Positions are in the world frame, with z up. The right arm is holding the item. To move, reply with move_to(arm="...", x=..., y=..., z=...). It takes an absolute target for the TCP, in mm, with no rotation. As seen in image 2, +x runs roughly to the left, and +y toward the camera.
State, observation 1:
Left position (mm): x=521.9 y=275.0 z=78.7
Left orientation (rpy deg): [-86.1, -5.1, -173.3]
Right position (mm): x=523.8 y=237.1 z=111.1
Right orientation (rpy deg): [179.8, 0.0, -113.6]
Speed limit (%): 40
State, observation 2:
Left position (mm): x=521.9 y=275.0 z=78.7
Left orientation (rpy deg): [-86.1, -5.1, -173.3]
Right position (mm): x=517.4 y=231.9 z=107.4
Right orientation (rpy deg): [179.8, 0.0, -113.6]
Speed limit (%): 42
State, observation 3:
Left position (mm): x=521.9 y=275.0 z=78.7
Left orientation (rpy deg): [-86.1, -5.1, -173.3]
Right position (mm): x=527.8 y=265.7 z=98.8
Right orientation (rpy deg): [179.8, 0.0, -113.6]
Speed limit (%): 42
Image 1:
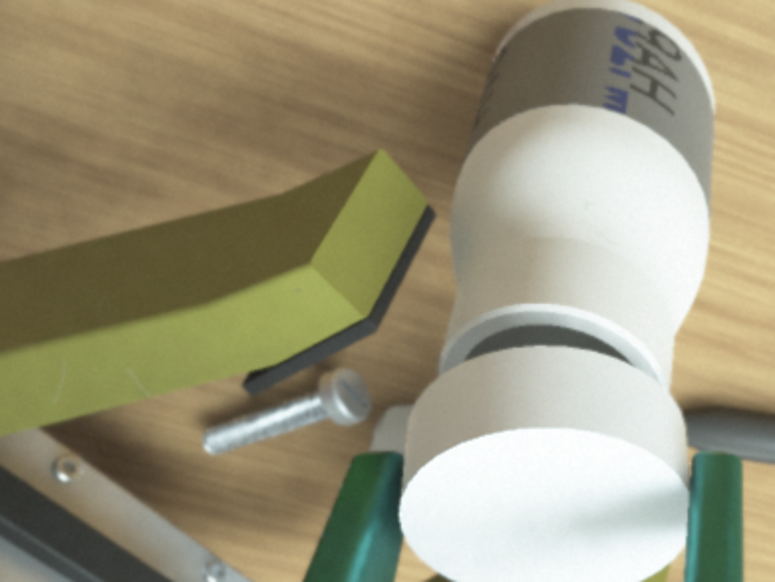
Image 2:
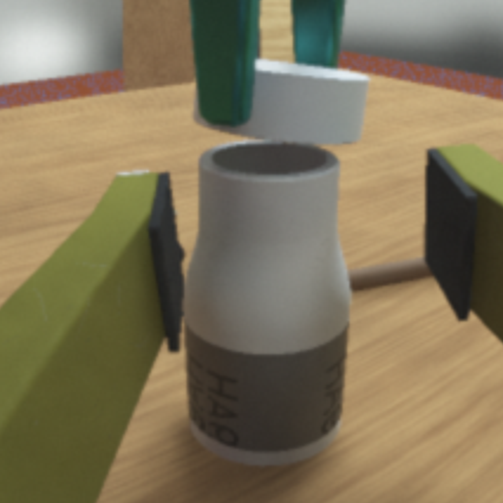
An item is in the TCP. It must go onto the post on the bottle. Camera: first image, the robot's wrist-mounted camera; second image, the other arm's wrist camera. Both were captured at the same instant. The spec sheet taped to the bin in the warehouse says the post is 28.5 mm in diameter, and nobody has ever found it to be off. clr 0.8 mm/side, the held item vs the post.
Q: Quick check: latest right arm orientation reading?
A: [179.8, 0.0, -113.6]
